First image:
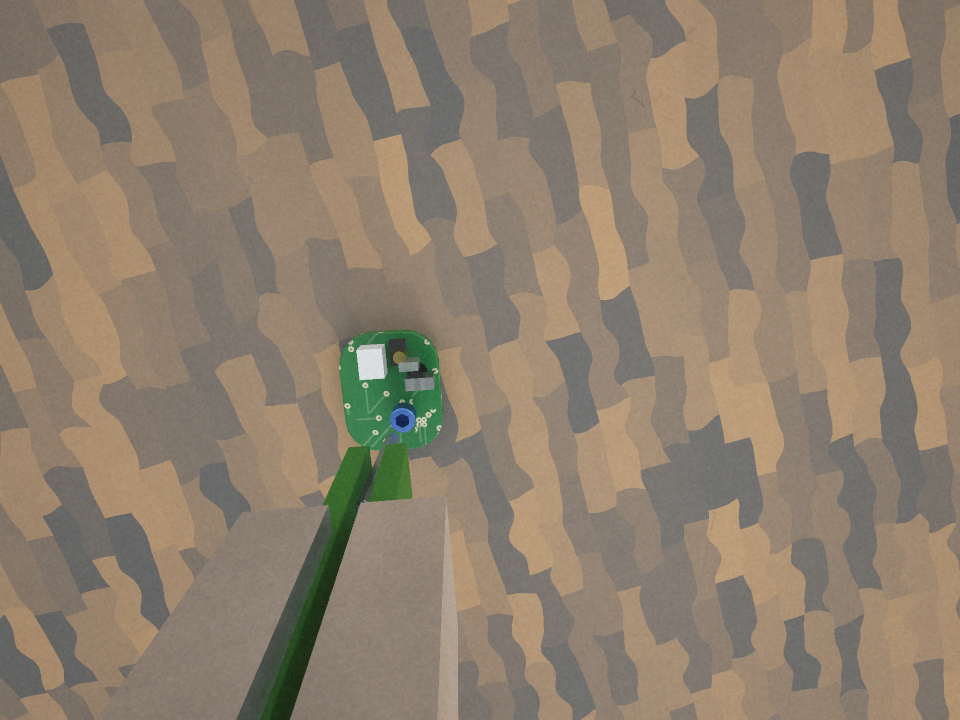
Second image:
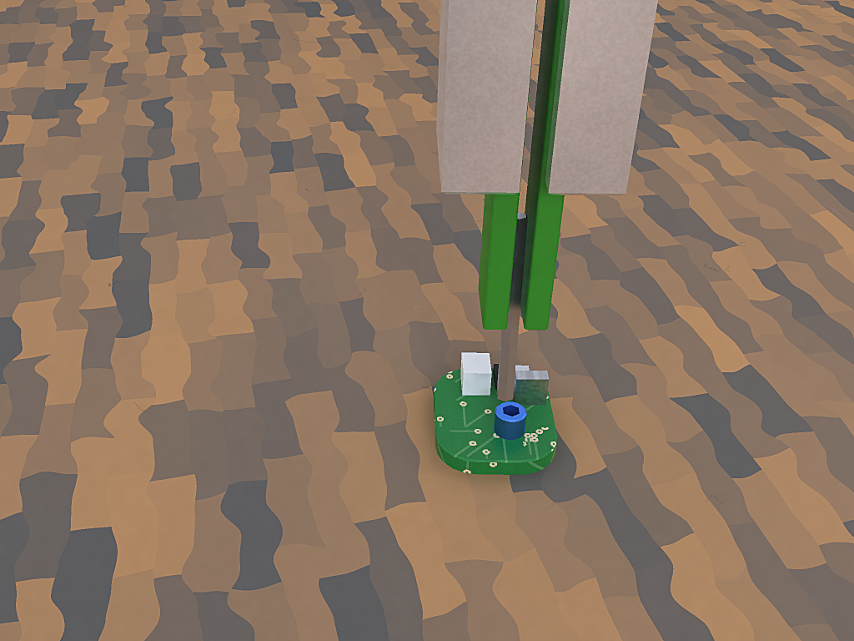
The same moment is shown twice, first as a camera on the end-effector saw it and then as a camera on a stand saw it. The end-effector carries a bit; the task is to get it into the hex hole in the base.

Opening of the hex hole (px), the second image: (511, 410)
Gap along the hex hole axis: 7 mm
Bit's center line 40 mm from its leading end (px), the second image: (515, 252)
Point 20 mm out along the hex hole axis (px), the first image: (395, 444)
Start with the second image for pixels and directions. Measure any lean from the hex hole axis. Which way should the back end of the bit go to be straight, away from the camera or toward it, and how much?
Toward the camera, 3.2 degrees.
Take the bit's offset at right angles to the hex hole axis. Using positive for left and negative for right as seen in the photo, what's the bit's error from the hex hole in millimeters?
+2 mm
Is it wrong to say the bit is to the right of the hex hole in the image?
Yes
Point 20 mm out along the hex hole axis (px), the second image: (517, 346)
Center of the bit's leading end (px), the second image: (504, 397)
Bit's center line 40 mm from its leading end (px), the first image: (371, 492)
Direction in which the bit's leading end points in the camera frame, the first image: [-0.03, -0.17, 0.99]
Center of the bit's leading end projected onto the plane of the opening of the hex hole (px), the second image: (502, 418)
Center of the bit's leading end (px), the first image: (393, 439)
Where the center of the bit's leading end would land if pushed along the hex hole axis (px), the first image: (395, 431)
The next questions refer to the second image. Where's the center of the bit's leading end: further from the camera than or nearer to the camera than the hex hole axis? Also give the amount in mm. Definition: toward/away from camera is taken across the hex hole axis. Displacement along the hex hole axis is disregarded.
Nearer, 4 mm
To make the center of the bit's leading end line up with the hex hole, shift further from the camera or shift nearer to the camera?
Further
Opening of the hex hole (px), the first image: (402, 420)
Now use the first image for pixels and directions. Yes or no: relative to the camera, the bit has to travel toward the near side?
Yes
